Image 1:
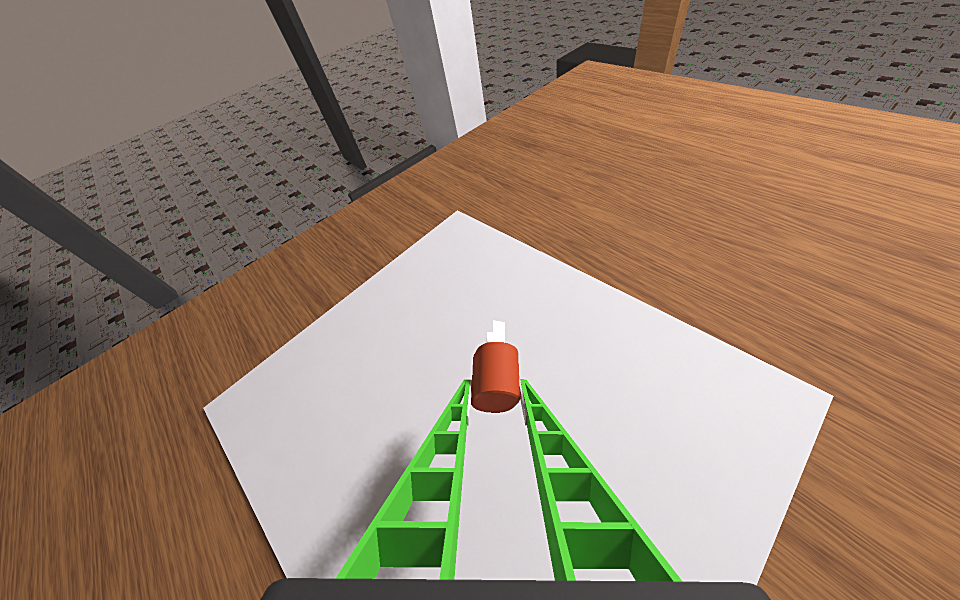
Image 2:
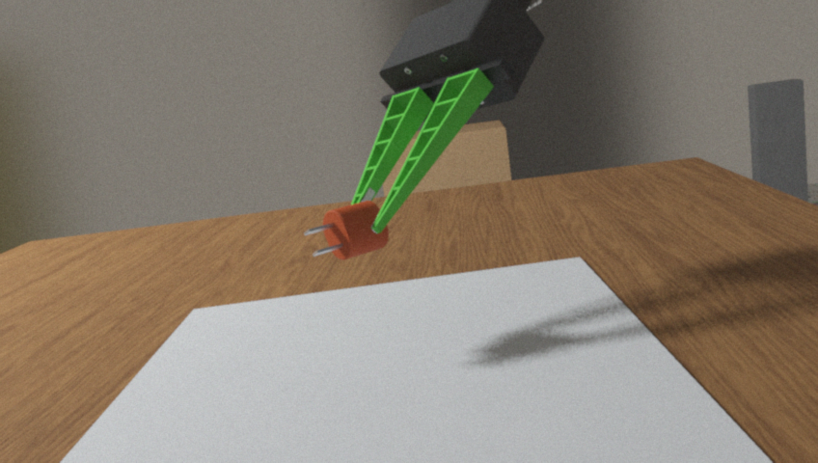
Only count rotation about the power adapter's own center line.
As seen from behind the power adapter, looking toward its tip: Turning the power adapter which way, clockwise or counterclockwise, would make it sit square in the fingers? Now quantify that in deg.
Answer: counterclockwise, 16 deg
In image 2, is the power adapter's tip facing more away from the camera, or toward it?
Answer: toward
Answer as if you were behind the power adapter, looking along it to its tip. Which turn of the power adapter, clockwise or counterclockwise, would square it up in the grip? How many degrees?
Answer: counterclockwise, 16 deg
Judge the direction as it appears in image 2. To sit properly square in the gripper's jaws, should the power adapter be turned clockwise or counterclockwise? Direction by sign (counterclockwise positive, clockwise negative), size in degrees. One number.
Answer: -16
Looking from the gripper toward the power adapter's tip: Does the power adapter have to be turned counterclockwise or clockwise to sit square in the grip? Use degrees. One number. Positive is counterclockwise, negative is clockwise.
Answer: +16
